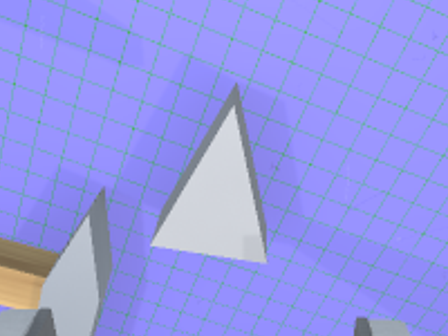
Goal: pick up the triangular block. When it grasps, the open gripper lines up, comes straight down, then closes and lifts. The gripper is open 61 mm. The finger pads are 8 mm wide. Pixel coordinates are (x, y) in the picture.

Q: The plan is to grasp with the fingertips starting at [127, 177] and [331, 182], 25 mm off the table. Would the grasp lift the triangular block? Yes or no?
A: No
